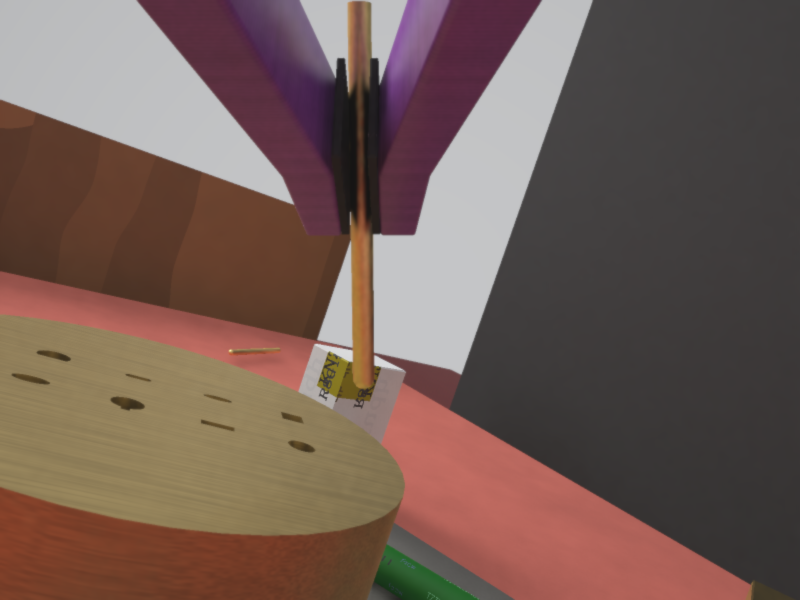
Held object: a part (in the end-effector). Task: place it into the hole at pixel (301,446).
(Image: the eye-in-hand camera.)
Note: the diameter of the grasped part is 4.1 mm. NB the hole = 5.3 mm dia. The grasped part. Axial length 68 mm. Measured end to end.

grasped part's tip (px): (363, 387)
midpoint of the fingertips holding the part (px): (362, 188)
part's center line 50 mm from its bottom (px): (360, 114)
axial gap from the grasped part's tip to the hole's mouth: 14 mm
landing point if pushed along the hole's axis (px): (340, 455)
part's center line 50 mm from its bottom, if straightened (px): (450, 134)
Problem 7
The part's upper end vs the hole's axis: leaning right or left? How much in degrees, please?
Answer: left, 19°
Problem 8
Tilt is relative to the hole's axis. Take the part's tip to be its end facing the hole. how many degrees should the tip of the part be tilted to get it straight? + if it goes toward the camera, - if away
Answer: +9°
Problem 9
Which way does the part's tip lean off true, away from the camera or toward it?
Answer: Away
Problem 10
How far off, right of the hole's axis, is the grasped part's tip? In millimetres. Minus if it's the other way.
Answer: 7
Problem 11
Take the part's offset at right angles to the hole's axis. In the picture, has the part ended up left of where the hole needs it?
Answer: No
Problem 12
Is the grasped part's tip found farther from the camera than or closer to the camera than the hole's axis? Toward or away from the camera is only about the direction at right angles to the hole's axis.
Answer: farther
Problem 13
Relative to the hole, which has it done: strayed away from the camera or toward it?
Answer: away
